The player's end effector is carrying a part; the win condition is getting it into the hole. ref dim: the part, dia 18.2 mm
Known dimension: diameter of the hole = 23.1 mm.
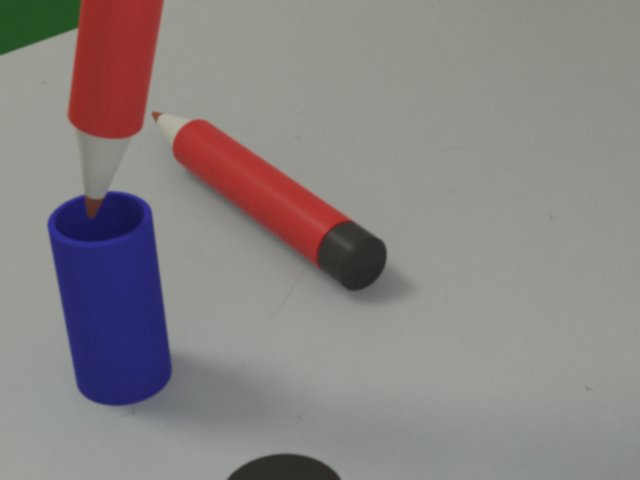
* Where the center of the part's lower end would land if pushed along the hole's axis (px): (92, 221)
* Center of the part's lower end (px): (91, 216)

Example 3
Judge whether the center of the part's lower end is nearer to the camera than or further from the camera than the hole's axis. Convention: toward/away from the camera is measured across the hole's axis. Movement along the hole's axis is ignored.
Nearer

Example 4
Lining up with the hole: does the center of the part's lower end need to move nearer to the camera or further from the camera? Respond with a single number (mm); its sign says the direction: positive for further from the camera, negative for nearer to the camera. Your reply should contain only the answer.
+1.7
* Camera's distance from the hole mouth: 31.7 cm
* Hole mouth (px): (99, 217)

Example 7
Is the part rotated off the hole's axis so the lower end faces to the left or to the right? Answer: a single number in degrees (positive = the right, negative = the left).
-14
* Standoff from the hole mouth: 1.6 mm
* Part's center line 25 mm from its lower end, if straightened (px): (77, 129)
